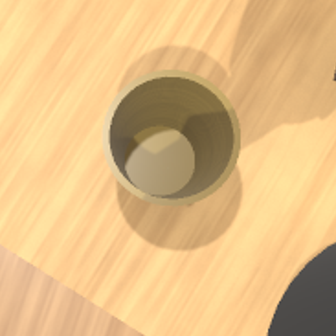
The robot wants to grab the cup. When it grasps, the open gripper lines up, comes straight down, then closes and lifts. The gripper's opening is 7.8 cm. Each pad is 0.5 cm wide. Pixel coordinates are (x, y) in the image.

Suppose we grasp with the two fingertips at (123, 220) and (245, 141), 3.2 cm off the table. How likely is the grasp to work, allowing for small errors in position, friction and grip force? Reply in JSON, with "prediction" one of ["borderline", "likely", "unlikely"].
{"prediction": "borderline"}
